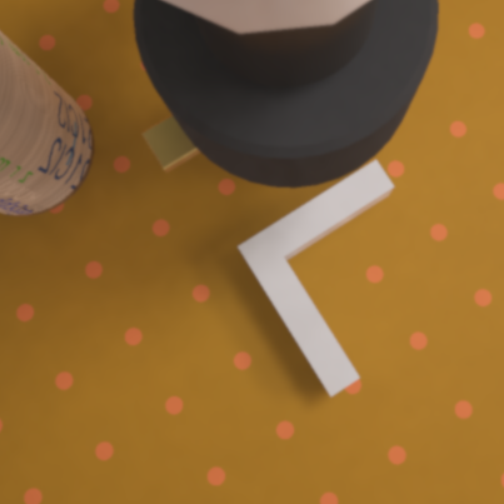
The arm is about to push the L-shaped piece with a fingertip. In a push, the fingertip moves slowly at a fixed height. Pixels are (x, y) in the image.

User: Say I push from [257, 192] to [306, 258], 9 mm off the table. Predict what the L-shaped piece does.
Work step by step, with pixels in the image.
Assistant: In the image, it goes mostly down.
The center of mass is at [312, 267].
The push's line passes through the center of mass.
Pushing down, through the center of mass, slides it with almost no turn.
Answer: It slides along with almost no turn.
